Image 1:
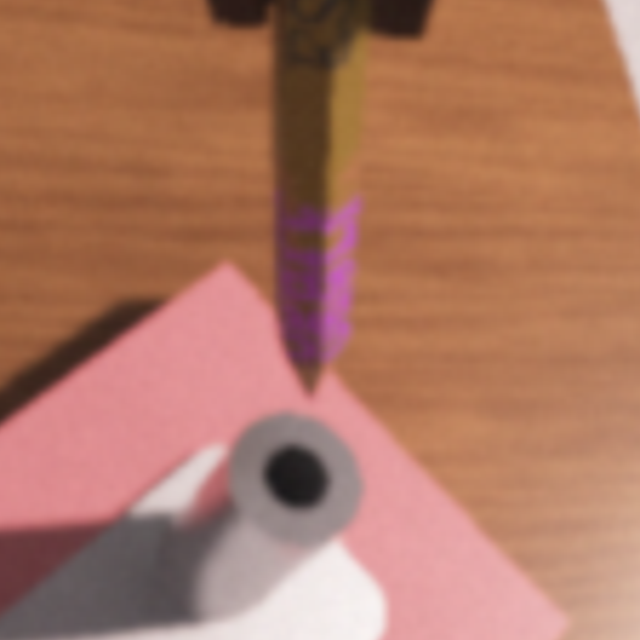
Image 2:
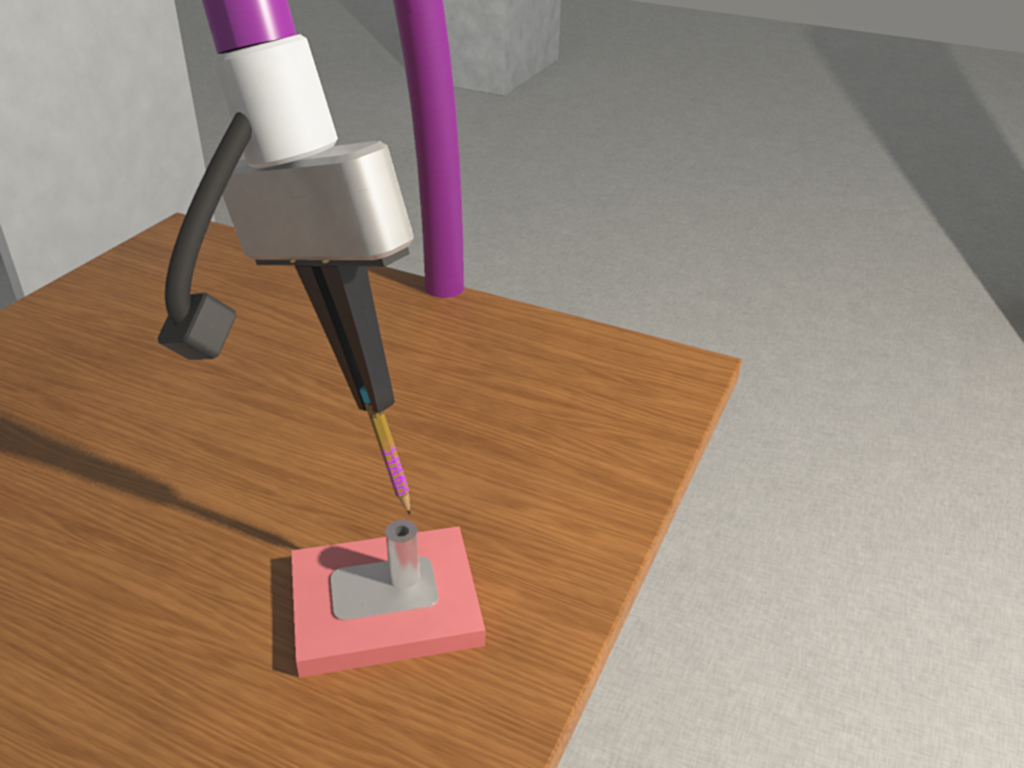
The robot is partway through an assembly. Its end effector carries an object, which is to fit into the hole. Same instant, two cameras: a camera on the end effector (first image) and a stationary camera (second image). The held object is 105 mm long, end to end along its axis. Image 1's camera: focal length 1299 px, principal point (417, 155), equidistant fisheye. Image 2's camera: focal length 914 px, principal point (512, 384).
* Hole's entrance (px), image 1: (297, 477)
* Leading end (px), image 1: (309, 396)
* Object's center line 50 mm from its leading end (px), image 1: (314, 213)
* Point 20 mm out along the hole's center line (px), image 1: (341, 429)
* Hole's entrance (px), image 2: (401, 531)
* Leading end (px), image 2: (409, 514)
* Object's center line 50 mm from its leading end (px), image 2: (390, 455)
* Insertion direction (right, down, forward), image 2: [-0.02, 0.81, 0.59]
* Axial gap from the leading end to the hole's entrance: 7.6 mm
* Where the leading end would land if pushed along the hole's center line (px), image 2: (410, 522)
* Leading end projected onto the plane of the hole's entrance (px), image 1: (294, 415)
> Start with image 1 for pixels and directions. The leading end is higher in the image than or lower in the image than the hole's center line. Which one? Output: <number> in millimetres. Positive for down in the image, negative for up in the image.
-10.7
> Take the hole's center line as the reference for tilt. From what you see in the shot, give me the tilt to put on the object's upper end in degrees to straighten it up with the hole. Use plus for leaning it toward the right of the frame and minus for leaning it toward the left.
19°
